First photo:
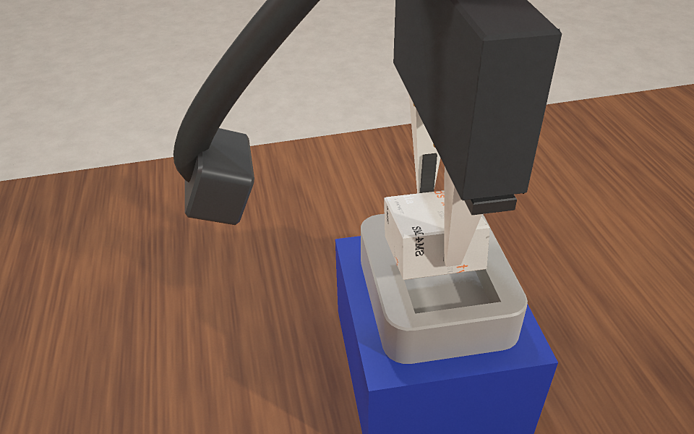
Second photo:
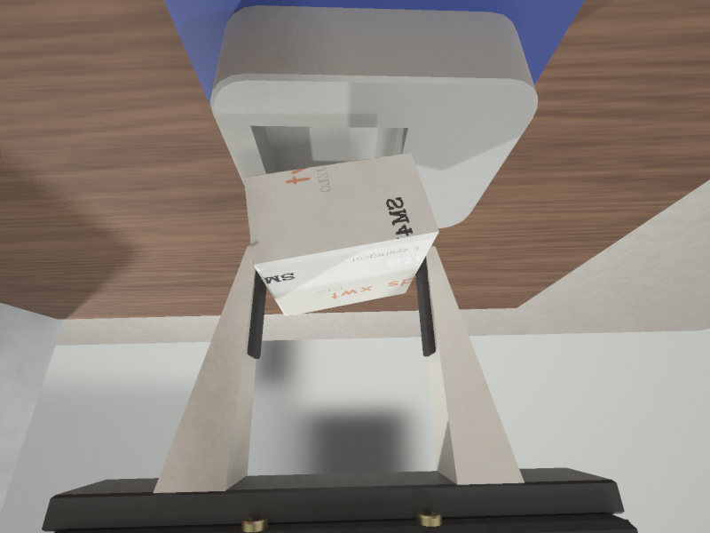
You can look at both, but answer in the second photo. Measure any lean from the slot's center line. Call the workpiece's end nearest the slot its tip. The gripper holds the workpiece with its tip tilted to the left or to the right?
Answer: The tip is tilted to the left.

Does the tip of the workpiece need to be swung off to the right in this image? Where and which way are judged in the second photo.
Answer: Yes.

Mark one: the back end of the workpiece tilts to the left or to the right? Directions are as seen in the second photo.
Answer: right

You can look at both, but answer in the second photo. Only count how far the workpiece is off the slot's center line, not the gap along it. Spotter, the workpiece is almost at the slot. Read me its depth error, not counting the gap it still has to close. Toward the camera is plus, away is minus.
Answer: +8.3 mm
